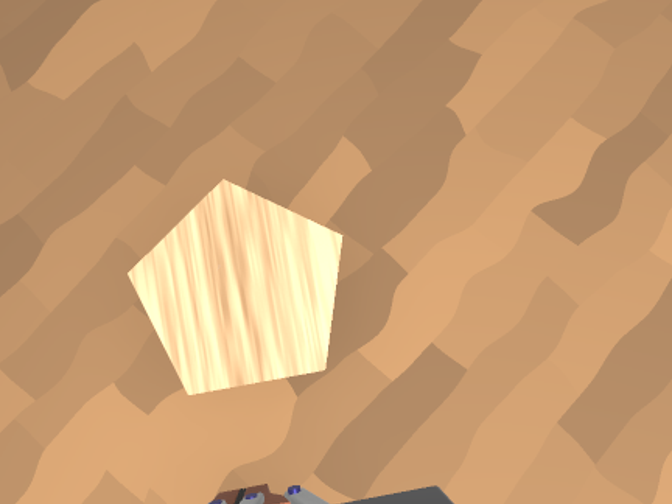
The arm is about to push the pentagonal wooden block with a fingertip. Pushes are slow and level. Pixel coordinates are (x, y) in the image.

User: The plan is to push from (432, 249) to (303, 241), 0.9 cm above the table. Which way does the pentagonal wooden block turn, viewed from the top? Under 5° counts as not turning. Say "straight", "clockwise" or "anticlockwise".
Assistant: anticlockwise
